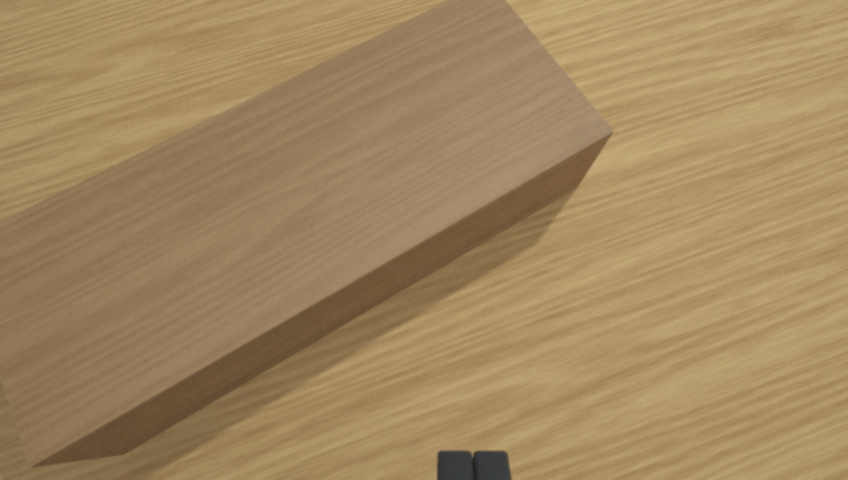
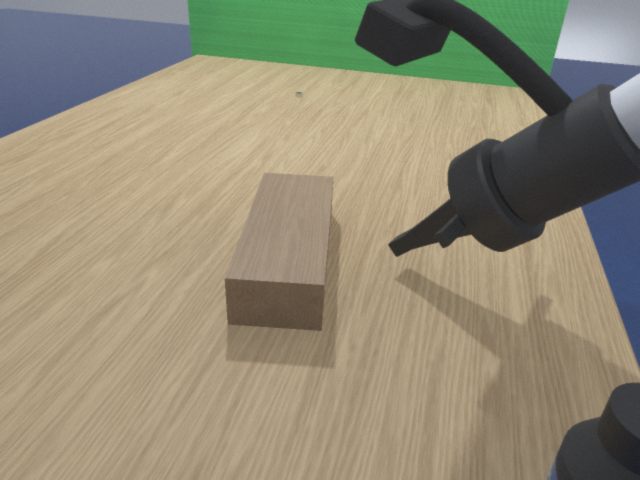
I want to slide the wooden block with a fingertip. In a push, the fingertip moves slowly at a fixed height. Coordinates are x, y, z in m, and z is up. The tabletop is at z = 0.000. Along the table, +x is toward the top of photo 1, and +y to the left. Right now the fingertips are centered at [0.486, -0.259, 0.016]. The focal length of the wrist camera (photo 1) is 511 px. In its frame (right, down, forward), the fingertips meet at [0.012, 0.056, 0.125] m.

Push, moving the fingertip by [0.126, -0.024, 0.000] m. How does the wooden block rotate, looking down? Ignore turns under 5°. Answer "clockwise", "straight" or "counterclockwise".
counterclockwise

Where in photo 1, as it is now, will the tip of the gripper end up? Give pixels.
[533, 41]
